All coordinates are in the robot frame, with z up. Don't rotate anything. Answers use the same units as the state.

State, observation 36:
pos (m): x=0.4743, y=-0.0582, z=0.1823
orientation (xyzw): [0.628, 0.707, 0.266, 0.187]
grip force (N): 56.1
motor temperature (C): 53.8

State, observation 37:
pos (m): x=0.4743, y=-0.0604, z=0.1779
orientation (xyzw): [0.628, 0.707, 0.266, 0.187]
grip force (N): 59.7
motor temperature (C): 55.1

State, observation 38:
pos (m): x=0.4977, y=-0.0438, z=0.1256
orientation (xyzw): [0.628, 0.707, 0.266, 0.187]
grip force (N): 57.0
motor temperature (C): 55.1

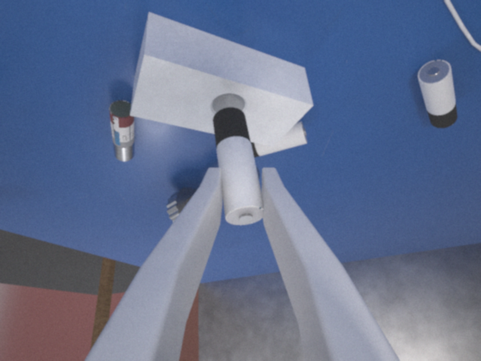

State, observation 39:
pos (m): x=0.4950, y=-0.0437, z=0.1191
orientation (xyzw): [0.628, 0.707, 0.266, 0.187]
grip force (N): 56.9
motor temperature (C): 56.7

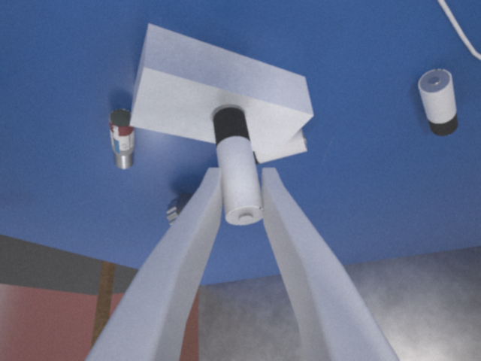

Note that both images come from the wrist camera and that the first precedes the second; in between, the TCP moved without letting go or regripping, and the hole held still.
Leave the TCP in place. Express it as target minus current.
x=0.0000, y=0.0000, z=0.0000
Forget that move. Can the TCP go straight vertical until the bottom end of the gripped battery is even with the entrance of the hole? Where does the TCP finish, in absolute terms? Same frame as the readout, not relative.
x=0.4950, y=-0.0437, z=0.1120
